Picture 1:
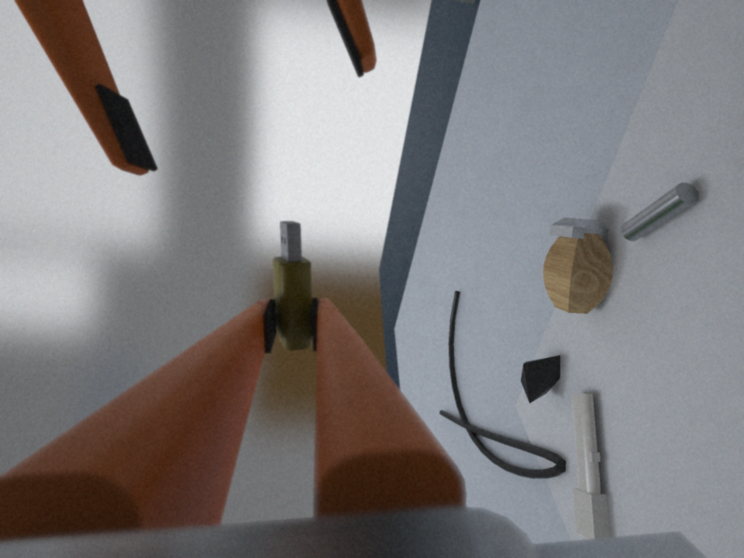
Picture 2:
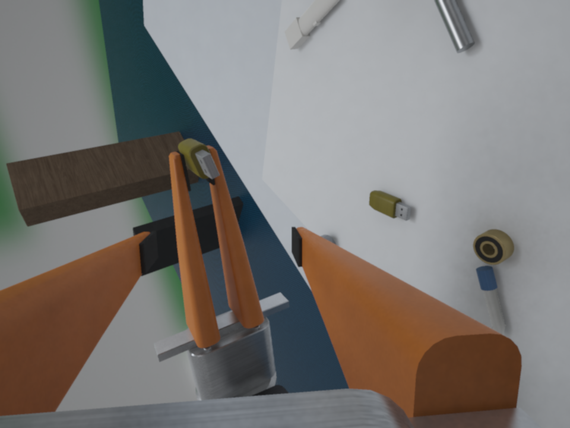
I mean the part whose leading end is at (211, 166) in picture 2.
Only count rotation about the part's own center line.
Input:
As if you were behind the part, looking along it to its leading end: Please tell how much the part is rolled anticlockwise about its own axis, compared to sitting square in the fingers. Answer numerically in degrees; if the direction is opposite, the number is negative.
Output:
-15
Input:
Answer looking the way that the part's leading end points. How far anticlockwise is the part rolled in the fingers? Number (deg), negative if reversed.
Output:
-15
